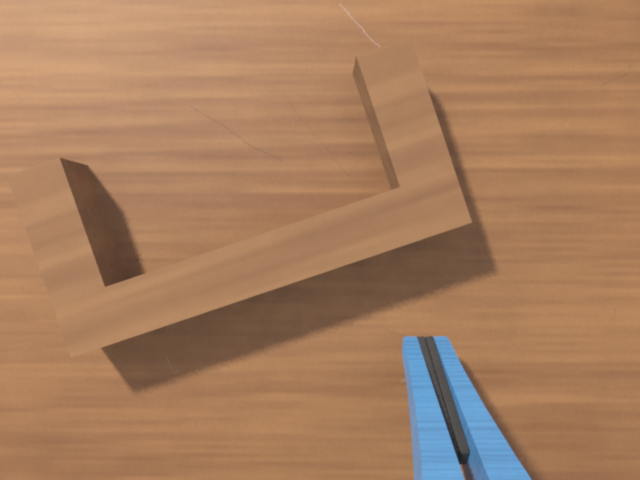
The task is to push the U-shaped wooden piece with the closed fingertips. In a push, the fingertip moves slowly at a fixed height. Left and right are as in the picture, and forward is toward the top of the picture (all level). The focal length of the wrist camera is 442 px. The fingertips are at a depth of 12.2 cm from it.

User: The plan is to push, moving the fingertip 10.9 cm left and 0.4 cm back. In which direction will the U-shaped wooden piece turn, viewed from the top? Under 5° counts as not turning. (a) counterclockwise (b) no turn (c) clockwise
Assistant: b

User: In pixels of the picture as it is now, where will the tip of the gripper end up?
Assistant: (31, 356)
